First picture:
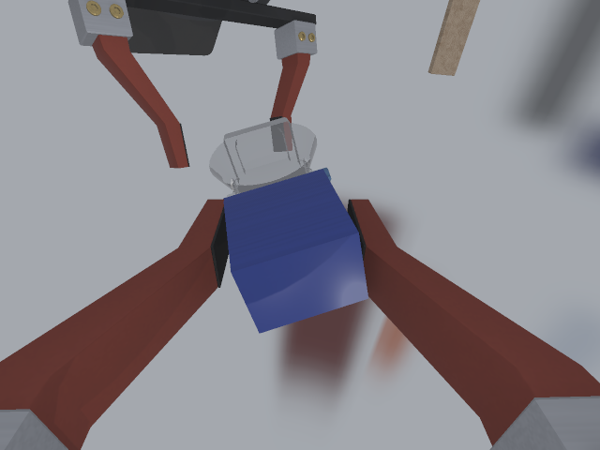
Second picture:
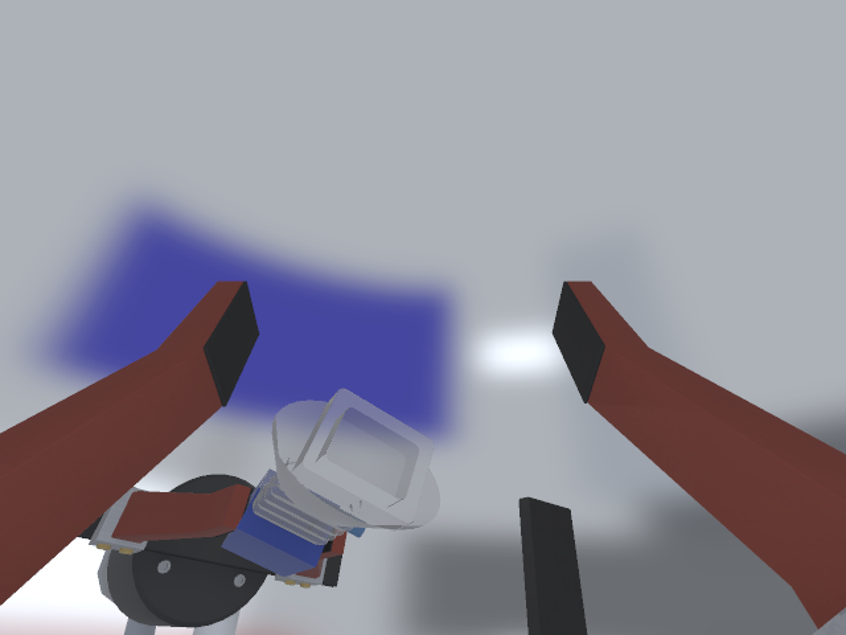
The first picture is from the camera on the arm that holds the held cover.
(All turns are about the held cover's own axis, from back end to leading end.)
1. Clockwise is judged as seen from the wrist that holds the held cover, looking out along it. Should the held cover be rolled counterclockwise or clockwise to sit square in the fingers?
clockwise
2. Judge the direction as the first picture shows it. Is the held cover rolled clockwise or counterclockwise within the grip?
counterclockwise
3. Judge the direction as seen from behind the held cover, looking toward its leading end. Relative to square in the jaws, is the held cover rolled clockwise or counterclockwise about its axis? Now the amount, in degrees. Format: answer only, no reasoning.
counterclockwise, 14°
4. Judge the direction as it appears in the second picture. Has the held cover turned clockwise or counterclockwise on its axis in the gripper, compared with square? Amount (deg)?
clockwise, 14°
